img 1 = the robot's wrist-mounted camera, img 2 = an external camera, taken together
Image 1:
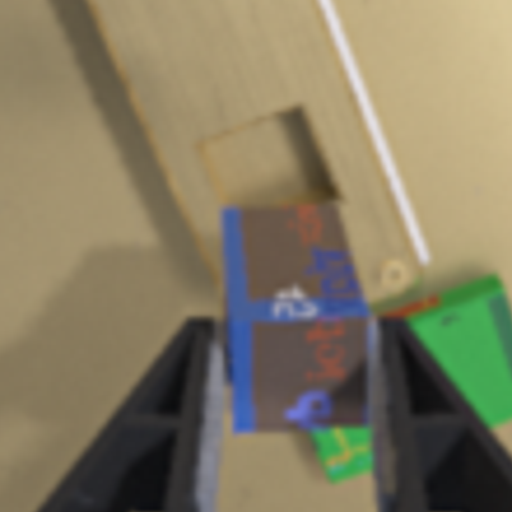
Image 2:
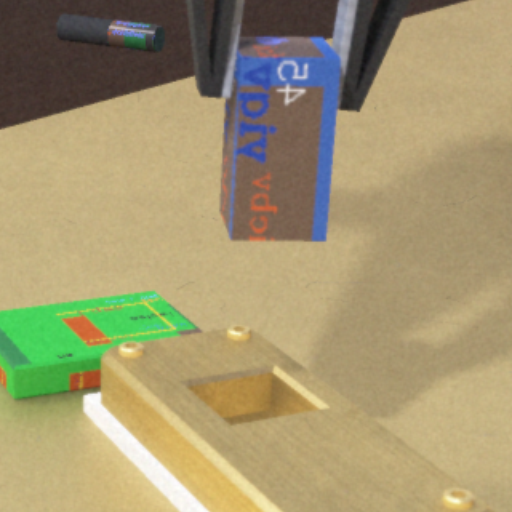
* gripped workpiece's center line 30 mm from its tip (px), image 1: x=299, y=372
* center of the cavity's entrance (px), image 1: x=269, y=175
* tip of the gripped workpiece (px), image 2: x=271, y=226
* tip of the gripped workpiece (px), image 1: x=279, y=257
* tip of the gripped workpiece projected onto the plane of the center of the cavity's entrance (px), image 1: x=263, y=166
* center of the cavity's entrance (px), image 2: x=253, y=394
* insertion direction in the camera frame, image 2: [-0.02, 0.91, 0.40]
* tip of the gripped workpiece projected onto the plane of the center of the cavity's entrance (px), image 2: x=260, y=398
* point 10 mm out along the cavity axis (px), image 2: x=256, y=343
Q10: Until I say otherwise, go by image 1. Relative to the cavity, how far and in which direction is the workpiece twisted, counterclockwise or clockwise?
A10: It's twisted 20.6° clockwise.
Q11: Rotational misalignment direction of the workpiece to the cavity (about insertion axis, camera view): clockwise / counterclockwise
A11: clockwise
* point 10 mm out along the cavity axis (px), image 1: x=274, y=200
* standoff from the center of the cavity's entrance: 33 mm
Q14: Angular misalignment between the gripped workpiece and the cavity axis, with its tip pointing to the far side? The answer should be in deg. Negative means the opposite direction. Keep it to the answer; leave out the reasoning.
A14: -0.1
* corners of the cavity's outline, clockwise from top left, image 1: x=197, y=148, x=301, y=108, x=339, y=201, x=238, y=240
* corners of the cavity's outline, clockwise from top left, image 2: x=186, y=382, x=273, y=367, x=322, y=406, x=232, y=422
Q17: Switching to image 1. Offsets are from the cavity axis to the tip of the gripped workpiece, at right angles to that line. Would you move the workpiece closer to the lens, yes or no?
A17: No
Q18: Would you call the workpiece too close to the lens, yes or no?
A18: Yes
